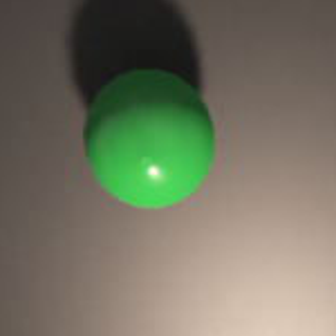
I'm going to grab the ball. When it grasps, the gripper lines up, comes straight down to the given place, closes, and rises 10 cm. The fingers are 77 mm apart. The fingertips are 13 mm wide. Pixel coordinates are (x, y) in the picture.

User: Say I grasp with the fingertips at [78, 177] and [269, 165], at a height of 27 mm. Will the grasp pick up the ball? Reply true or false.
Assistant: true
